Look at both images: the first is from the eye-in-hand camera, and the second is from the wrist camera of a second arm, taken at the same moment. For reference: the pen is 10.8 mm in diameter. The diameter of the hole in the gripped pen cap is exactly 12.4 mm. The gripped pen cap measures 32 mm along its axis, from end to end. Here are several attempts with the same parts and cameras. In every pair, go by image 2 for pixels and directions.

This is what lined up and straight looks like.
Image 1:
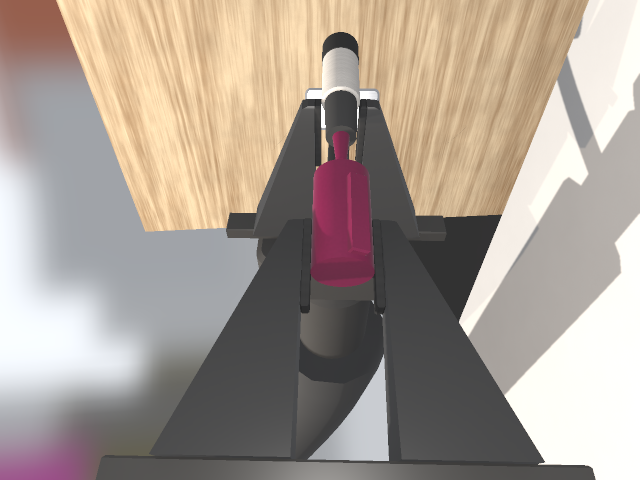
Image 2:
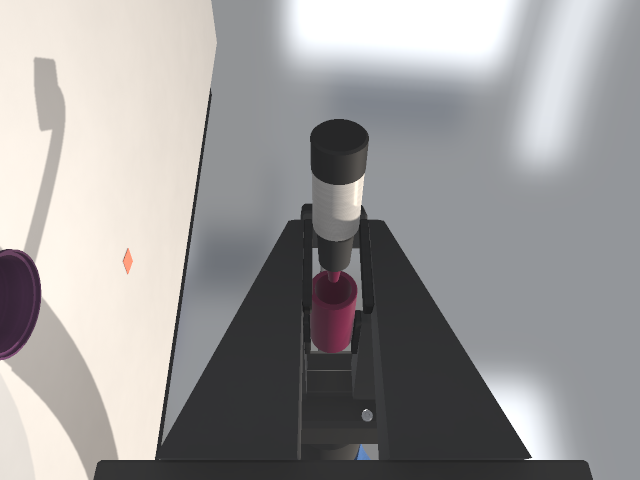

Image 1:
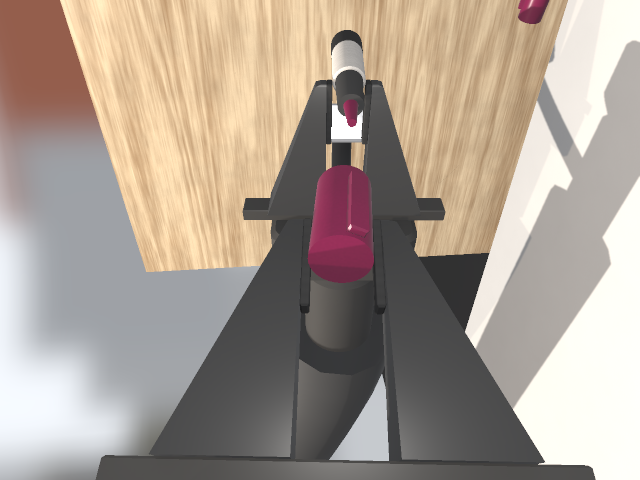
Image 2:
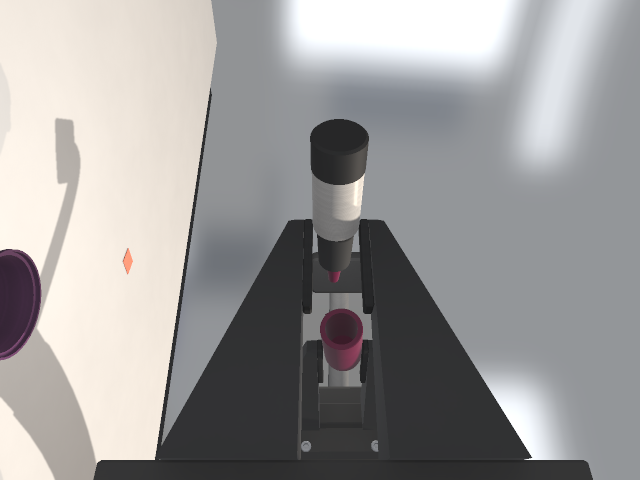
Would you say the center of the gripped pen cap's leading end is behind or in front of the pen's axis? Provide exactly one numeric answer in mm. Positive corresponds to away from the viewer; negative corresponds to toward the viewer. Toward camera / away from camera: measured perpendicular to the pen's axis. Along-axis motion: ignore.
-1.0
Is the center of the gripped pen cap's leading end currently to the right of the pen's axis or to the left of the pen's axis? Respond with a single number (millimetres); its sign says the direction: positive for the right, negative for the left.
3.8
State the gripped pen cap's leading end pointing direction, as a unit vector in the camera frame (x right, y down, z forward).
[-0.06, -0.51, -0.86]

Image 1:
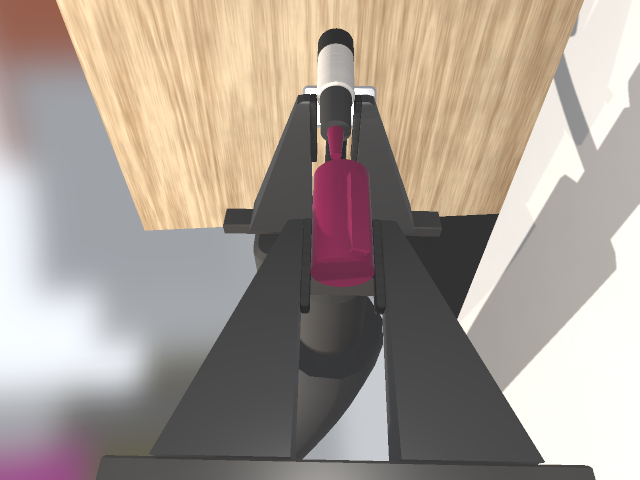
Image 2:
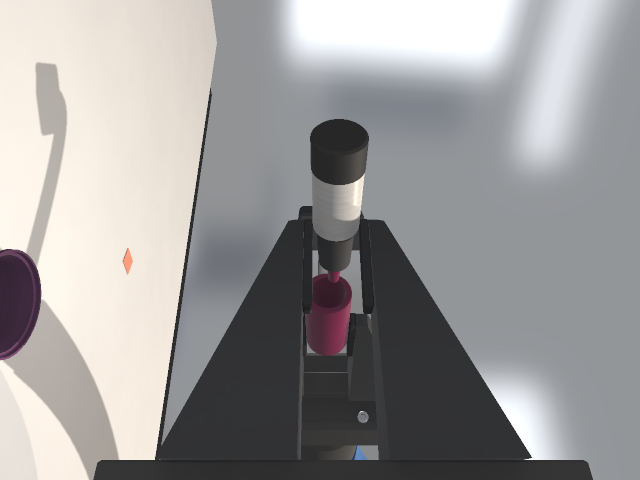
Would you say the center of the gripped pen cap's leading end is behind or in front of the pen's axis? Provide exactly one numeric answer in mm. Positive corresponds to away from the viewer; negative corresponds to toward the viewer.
0.0
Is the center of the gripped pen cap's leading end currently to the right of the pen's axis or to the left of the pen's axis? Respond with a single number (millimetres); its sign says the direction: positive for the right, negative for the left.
-1.7
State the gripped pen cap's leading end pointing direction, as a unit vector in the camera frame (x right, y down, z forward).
[0.00, -0.64, -0.76]
